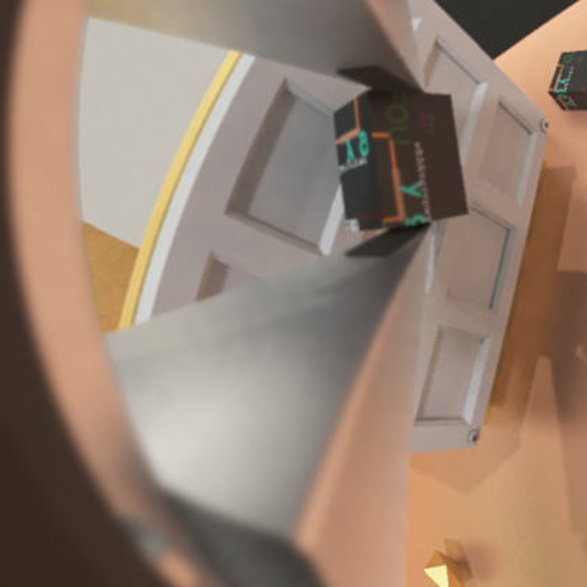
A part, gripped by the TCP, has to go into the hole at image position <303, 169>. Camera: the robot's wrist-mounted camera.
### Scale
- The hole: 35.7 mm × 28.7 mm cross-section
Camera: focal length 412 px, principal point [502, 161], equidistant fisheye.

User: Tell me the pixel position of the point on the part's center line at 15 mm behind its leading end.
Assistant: [407, 159]

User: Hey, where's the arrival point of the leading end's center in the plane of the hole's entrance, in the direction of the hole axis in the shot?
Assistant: [364, 169]

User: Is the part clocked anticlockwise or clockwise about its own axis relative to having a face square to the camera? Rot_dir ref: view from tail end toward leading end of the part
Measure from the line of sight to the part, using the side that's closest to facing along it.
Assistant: Clockwise

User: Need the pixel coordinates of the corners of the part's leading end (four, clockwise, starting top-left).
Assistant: [333, 112], [408, 114], [423, 219], [347, 231]

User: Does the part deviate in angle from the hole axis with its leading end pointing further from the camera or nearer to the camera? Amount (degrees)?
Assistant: 7° further

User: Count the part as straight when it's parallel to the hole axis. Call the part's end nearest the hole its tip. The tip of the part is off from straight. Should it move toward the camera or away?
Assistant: toward

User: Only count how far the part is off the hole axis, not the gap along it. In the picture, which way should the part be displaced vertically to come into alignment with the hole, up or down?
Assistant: Up

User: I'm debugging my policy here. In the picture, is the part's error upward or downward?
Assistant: Downward

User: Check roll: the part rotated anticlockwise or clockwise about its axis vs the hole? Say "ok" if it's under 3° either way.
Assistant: Anticlockwise

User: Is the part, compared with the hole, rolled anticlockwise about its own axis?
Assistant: Yes

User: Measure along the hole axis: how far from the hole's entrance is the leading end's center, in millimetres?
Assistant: 8 mm

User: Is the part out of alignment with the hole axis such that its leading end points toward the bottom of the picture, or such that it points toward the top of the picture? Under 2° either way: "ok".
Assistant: Down

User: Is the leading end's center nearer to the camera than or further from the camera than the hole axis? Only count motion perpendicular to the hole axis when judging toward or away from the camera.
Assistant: Further

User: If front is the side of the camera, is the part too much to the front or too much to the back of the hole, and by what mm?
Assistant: Too much to the back, 20 mm.

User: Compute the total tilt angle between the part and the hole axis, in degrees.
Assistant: 9
